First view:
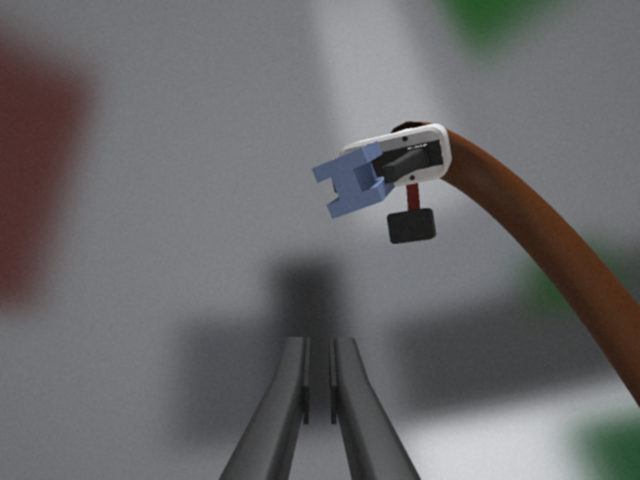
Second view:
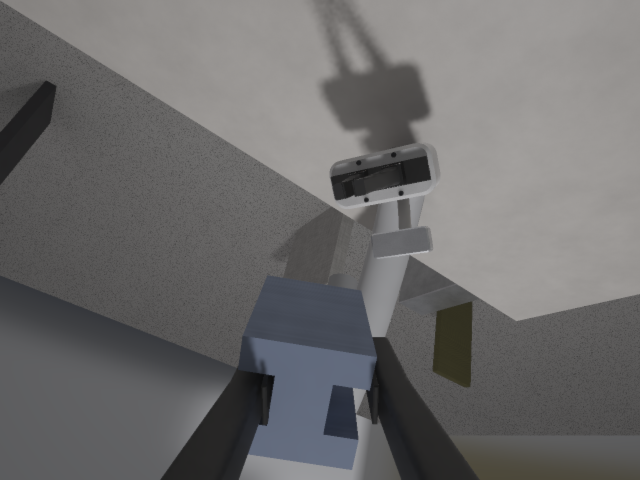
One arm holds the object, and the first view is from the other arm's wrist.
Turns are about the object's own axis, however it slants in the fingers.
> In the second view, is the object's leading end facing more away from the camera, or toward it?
away
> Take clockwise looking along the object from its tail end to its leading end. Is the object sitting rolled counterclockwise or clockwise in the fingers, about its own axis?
clockwise
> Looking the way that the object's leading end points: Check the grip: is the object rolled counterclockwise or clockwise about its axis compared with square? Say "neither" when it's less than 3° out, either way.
clockwise
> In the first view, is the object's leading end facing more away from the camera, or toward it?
toward
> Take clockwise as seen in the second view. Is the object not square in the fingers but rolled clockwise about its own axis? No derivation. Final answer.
yes
